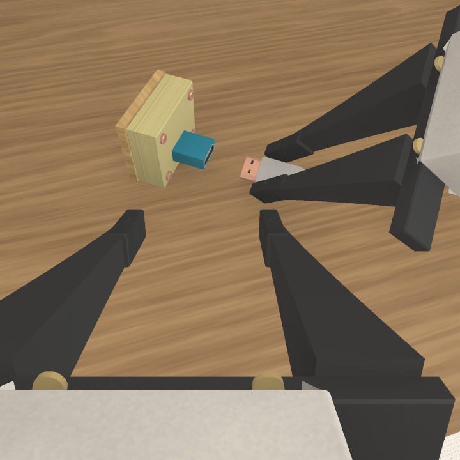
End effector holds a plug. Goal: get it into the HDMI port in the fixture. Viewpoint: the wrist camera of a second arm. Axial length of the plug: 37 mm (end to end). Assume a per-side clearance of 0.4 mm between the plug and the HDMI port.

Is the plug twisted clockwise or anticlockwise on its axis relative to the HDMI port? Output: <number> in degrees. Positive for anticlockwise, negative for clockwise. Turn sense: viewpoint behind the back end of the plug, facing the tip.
15

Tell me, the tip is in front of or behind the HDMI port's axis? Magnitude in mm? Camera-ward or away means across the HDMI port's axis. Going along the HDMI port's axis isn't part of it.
Hard to tell from this view: somewhere between 3.0 mm in front and 7.0 mm behind. A closer look or another angle would help.

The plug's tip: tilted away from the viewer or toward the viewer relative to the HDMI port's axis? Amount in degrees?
toward, 3 deg

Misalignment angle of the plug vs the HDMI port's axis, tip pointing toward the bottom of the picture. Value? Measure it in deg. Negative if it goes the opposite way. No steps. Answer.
0

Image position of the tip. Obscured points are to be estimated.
[243, 166]

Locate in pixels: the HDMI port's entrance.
[209, 154]

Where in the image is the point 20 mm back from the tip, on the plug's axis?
[276, 176]

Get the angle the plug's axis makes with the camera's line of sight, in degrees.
84 deg

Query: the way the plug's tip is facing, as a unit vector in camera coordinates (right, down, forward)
[-0.95, -0.29, 0.10]

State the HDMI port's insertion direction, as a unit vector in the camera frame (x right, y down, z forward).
[-0.94, -0.30, 0.15]

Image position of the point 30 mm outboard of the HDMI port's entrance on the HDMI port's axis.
[258, 168]

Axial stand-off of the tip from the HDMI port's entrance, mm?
20.9 mm

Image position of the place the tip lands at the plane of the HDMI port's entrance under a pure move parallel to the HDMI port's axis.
[209, 156]

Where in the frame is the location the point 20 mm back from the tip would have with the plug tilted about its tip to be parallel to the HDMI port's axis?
[276, 176]

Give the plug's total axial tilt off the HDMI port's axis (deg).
3 deg
